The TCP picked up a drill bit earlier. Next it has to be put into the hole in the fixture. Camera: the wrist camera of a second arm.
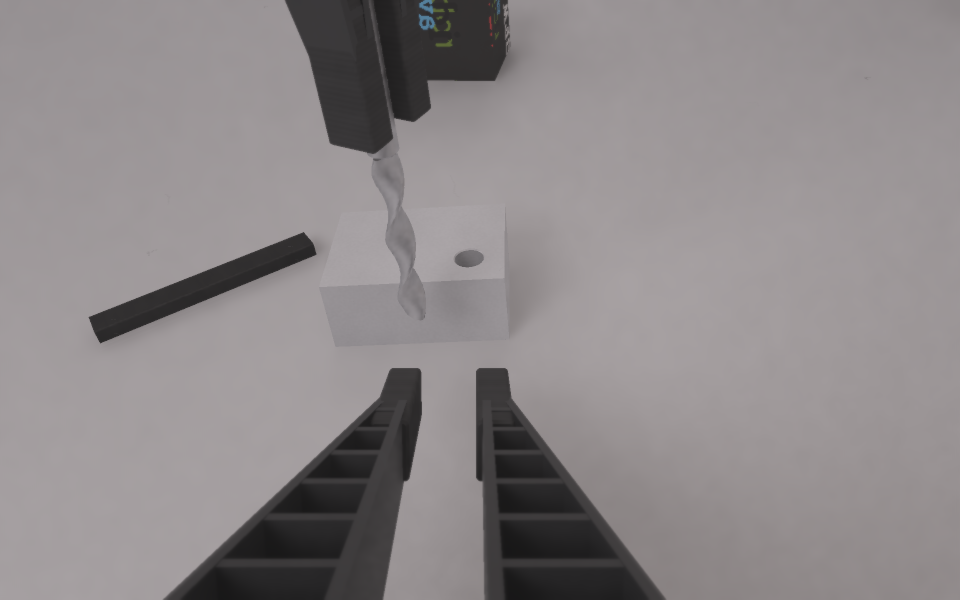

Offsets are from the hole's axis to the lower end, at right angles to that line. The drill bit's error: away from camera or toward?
Toward the camera.

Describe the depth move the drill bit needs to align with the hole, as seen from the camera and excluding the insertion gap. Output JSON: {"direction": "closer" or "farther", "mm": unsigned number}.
{"direction": "farther", "mm": 19.6}

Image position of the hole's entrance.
(469, 257)

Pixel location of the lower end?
(414, 313)

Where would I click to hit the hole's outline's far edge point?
(467, 249)

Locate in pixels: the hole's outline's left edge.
(454, 259)

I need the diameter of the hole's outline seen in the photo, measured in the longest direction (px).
29

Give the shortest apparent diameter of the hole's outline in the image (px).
17

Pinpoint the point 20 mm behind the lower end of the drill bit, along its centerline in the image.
(401, 246)

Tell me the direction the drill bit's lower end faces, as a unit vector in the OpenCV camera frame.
[0.09, 0.76, 0.64]

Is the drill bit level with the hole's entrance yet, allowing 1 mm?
Yes

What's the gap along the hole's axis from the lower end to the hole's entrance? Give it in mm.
0.2 mm

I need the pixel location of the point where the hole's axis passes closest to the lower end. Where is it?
(469, 257)

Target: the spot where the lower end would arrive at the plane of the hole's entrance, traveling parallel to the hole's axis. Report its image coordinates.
(414, 314)
